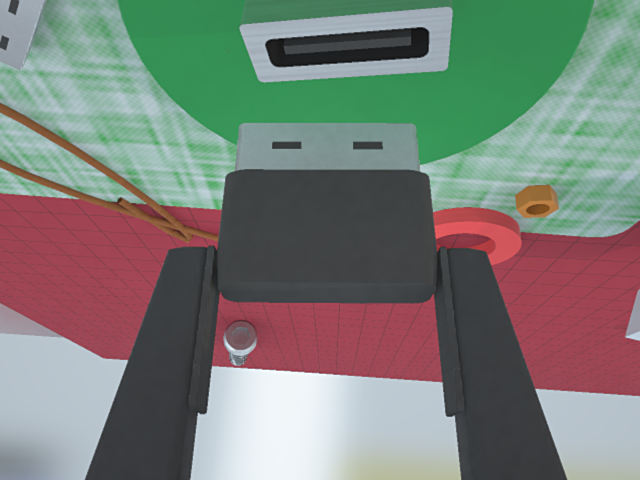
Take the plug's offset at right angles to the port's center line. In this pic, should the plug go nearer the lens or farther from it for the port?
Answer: Nearer
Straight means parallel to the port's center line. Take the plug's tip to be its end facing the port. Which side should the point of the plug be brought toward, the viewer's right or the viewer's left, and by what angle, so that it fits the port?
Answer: The viewer's right, 4°
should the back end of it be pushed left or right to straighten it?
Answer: left
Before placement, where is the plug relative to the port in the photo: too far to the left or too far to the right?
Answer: It's too far to the left.
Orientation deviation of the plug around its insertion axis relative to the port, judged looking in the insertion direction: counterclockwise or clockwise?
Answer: clockwise
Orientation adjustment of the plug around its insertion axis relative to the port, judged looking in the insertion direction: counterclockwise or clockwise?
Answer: counterclockwise
